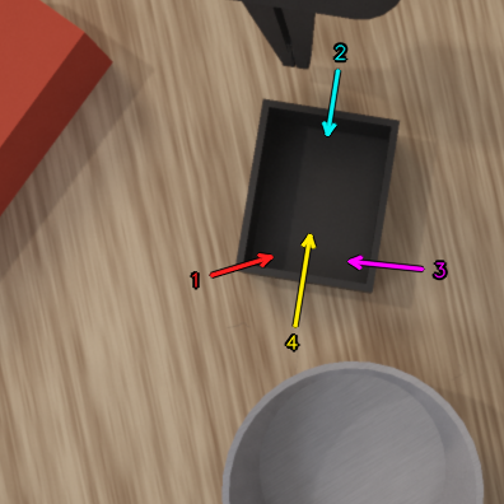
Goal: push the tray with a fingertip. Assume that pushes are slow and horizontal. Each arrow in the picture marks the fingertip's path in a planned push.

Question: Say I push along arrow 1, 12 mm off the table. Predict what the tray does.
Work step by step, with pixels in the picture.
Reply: The push goes from (212, 275) to (270, 257).
In the picture, it goes mostly right.
The center of mass is at (319, 200).
The push's line passes below the center of mass.
Pushing right, below the center of mass, turns it counterclockwise.
Answer: It slides, and turns counterclockwise by about 20° (seen from above).
